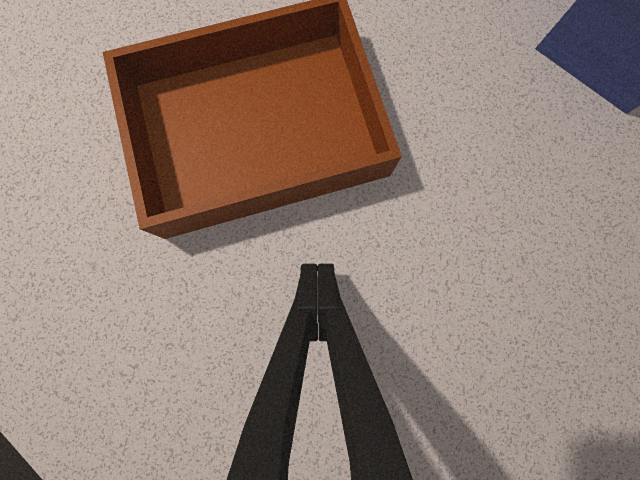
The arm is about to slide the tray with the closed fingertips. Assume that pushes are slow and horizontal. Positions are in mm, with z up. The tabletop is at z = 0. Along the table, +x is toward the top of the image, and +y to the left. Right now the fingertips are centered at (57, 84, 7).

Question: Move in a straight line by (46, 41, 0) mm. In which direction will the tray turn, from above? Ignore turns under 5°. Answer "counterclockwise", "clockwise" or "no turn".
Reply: clockwise
